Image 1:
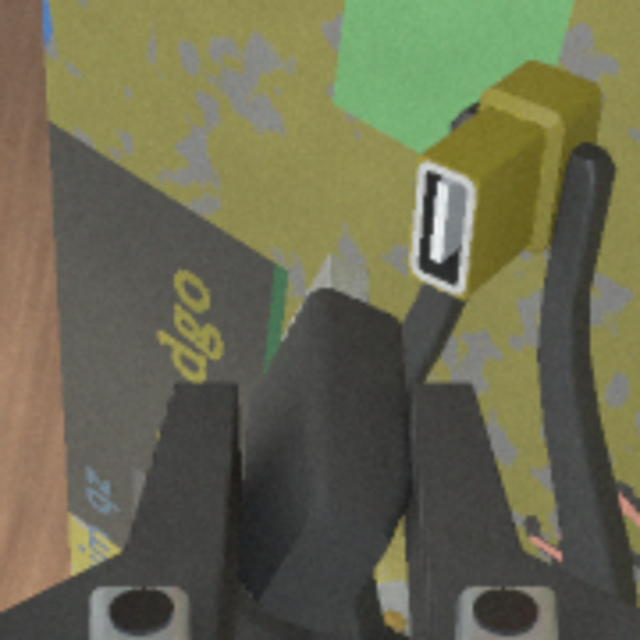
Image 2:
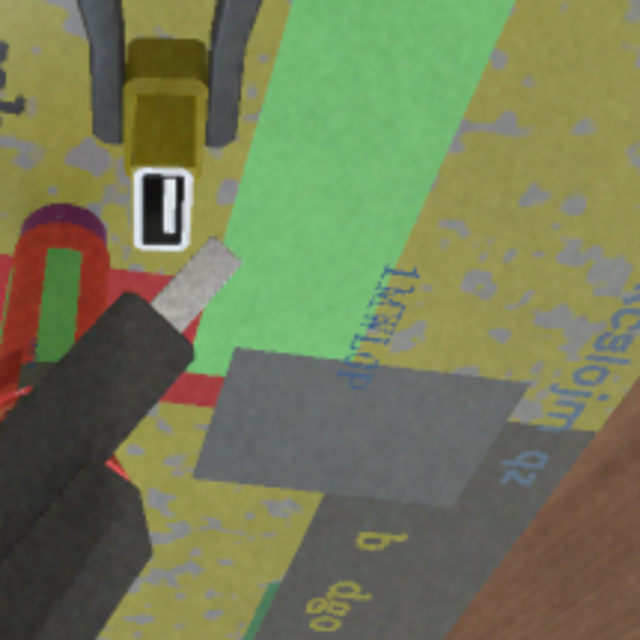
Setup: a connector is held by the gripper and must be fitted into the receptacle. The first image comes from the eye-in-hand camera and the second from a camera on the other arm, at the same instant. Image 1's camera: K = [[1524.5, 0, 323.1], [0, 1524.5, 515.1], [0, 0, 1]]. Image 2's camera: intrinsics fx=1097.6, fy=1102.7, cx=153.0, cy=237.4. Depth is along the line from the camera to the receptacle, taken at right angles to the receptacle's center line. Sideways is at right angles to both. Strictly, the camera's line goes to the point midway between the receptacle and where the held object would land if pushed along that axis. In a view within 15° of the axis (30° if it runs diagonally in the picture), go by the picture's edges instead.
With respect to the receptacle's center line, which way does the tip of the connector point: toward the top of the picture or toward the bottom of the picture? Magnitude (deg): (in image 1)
23° up

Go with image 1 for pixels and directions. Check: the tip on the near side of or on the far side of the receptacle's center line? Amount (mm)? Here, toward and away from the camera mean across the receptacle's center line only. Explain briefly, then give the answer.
Image 1: tip at (323, 305), receptacle at (442, 229)
Image 2: tip at (211, 265), receptacle at (162, 210)
Let g be the gap along the axis, d the offset away from image 1's camera, and s the offset downward in image 1
s ≈ -1.4 mm
In image 1 it looks 14.6 mm out along the axis: 0.7 g + 0.71 d = 14.6
In image 2 it looks 6.0 mm out along the axis: 0.72 g - 0.54 d - 0.43 s = 6.0
Solving: g = 13.2 mm, d = 7.6 mm
Answer: 7.6 mm to the far side

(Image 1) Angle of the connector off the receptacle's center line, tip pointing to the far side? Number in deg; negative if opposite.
30

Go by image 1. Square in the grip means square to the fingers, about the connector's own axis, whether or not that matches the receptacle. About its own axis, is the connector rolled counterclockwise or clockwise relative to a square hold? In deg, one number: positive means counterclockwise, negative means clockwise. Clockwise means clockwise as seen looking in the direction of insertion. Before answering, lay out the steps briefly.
Across its tip, its midline runs from (304, 296) to (342, 313)
Square in the fingers, that would run from (302, 305) to (344, 305)
So it's rolled about 26° clockwise
Answer: -26

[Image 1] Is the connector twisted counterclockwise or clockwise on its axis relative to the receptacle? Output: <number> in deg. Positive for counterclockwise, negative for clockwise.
-23

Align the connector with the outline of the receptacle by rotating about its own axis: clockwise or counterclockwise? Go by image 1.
Counterclockwise

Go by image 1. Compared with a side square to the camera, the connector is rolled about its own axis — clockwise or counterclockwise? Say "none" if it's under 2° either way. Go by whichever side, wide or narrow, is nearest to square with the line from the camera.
Clockwise
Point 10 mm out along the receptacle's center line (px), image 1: (387, 272)
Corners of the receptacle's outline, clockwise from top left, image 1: (426, 168), (468, 186), (457, 287), (417, 269)
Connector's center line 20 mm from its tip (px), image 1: (323, 410)
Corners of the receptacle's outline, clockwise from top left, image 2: (141, 173), (185, 174), (181, 245), (140, 244)
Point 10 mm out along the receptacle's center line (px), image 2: (160, 272)
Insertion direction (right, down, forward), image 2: [0.03, -0.74, 0.67]
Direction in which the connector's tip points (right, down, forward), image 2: [0.62, -0.65, 0.44]
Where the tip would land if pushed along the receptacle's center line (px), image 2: (210, 183)
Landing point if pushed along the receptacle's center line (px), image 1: (395, 249)

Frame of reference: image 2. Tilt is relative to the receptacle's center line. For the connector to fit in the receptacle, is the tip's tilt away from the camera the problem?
No
